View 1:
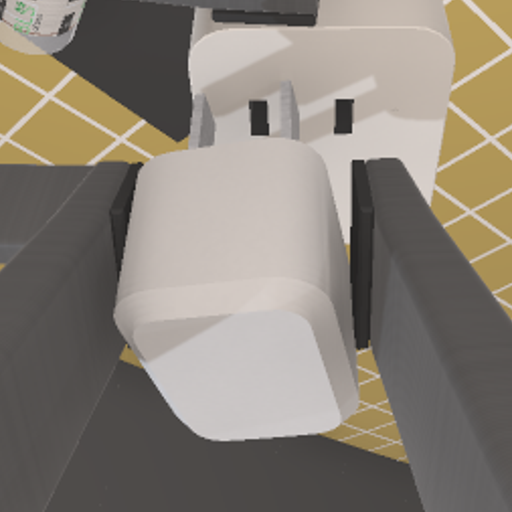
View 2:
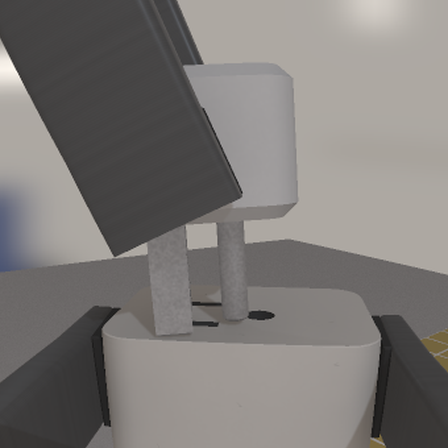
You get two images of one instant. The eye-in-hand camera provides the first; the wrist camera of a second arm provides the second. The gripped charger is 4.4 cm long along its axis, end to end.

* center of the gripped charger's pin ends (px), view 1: (255, 127)
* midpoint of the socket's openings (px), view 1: (301, 140)
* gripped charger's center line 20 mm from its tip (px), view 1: (250, 228)
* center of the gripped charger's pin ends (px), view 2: (203, 321)
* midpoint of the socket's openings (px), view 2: (229, 314)
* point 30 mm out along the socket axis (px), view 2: (230, 157)
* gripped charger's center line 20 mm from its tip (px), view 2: (195, 210)
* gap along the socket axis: 0.8 mm
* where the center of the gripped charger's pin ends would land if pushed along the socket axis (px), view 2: (203, 325)
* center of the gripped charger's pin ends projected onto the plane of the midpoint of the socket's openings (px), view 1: (255, 123)
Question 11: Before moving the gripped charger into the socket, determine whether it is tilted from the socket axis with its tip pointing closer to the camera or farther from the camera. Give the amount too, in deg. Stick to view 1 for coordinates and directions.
4° farther
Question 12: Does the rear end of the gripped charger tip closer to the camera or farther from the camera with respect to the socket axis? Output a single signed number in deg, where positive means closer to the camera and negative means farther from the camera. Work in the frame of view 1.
+4
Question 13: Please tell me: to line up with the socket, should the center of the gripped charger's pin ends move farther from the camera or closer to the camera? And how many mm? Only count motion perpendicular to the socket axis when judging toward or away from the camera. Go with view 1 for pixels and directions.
3.7 mm farther
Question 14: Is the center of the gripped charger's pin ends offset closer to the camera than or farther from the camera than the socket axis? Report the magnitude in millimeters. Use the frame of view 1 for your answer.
3.7 mm closer
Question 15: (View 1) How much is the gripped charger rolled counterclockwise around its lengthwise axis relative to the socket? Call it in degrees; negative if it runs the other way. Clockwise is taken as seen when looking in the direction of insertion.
+10
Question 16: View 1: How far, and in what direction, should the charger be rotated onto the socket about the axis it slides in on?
10 degrees clockwise
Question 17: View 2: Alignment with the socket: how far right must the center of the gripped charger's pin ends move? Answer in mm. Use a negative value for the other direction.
+4.8
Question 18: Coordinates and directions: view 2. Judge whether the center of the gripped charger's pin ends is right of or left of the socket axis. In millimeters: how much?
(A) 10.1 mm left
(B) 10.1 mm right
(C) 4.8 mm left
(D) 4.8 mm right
C
